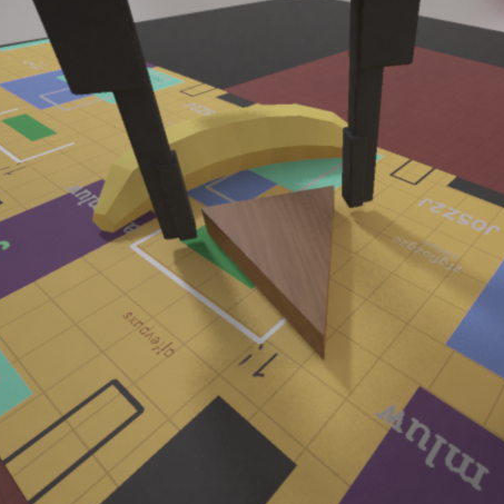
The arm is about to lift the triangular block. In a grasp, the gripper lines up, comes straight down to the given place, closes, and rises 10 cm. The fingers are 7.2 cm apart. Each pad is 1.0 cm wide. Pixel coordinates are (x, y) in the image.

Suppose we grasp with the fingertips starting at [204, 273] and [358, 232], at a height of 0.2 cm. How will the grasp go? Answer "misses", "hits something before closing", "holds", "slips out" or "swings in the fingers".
holds
